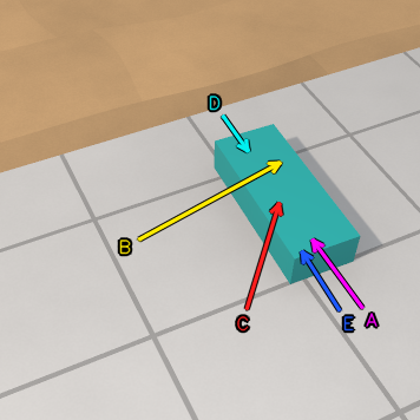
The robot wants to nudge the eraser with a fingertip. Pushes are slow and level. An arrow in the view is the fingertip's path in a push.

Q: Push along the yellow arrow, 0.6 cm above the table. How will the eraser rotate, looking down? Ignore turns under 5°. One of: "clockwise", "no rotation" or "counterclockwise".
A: clockwise
